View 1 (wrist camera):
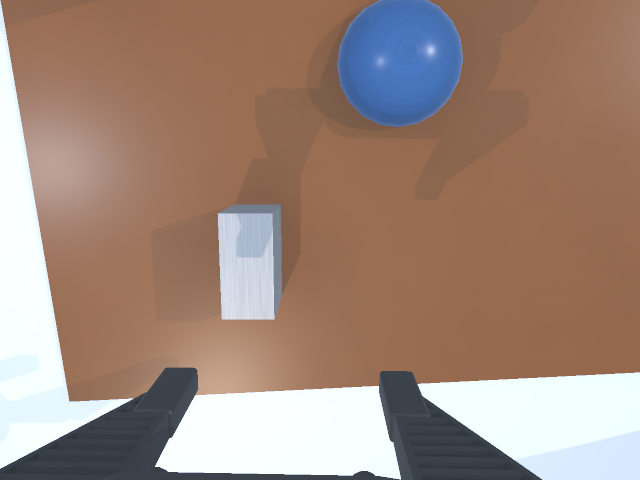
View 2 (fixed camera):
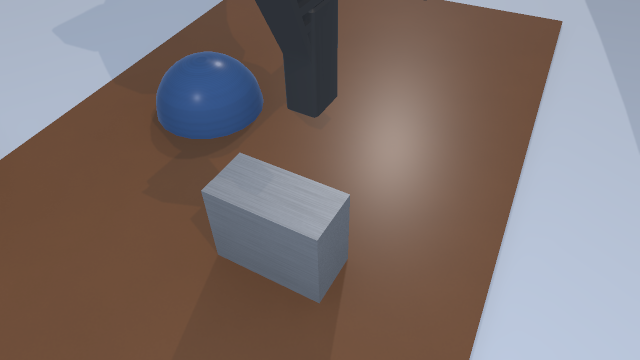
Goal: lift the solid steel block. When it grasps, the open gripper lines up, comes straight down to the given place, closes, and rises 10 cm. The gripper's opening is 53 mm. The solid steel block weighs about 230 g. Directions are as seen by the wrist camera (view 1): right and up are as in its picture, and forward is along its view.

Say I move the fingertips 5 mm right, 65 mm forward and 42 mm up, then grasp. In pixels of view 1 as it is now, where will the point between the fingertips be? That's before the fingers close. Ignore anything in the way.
(310, 237)

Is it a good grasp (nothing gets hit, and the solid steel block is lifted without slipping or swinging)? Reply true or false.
false
